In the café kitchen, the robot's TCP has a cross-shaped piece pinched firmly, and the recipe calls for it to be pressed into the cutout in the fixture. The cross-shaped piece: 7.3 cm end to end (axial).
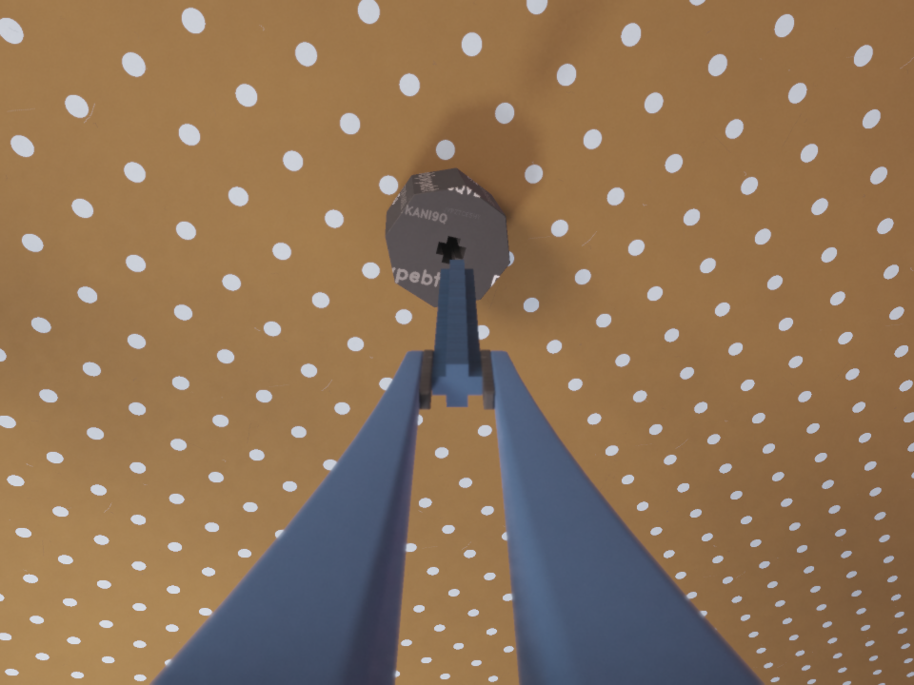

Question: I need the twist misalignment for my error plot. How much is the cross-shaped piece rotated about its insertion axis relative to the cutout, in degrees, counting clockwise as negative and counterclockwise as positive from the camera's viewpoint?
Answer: 14°

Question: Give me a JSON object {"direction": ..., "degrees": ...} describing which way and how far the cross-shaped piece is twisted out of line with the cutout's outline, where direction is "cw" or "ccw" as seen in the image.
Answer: {"direction": "ccw", "degrees": 14}

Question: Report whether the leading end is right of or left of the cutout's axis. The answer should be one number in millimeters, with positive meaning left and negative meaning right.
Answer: 0.2

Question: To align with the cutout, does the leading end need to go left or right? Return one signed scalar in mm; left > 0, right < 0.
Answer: -0.2

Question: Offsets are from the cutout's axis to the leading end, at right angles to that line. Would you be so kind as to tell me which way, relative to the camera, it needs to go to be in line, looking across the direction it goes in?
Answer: Away from the camera

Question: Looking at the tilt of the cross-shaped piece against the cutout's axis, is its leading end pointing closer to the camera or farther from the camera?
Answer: Farther

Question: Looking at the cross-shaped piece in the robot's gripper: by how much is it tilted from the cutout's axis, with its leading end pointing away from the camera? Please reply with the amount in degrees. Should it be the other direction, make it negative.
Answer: 3
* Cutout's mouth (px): [450, 250]
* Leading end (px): [457, 275]
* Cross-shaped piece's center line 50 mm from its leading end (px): [457, 339]
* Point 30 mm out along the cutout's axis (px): [458, 278]
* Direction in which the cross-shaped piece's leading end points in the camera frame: [0.00, -0.45, 0.89]
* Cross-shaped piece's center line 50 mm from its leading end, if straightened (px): [476, 345]
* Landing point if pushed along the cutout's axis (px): [448, 243]
